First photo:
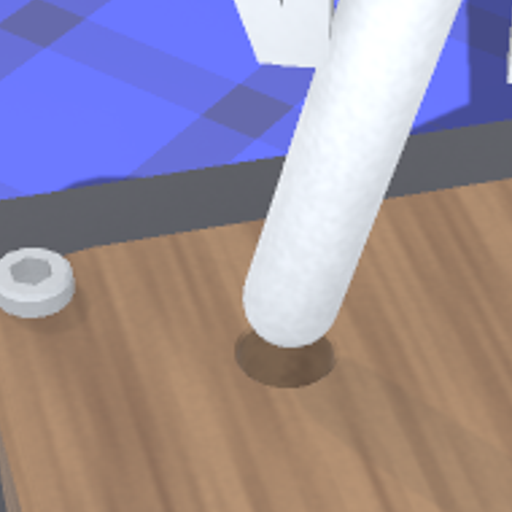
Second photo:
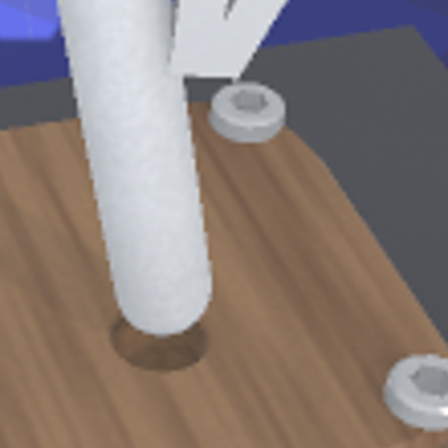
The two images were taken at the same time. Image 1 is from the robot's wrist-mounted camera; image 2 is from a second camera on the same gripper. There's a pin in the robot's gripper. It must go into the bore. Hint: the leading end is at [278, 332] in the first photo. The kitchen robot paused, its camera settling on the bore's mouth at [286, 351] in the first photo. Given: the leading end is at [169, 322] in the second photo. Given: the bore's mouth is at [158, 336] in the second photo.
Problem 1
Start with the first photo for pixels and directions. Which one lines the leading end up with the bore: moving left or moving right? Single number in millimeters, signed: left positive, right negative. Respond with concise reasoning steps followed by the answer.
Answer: Leading end at [278, 332], bore at [286, 351]
Gap along the axis ≈ 1.7 mm
Pushed straight in, it lands at [278, 349]
Its miss has a component of 7.9 px left
Scale that way ≈ 12.43 px/mm
Offset = 7.9 / 12.43 = 0.6 mm
Answer: -0.6
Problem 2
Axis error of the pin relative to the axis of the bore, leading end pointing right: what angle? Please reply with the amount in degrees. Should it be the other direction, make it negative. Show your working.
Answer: Leading end at [278, 332]
20 mm back along its center line: [354, 124]
If it were straight, that would be at [283, 112]
The difference has a component of 71.6 px right
At about 14.24 px/mm, that's 71.6 / 14.24 = 5.0 mm
Its back end leans asin(5.0 / 20) = 14° that way, so its leading end points left
Answer: -14
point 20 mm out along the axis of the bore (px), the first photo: [291, 136]
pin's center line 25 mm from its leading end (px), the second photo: [122, 46]
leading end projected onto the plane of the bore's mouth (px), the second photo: [166, 338]
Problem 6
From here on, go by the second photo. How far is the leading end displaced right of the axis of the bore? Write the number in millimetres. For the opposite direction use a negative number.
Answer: 0.7
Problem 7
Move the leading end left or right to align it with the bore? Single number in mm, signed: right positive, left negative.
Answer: -0.7
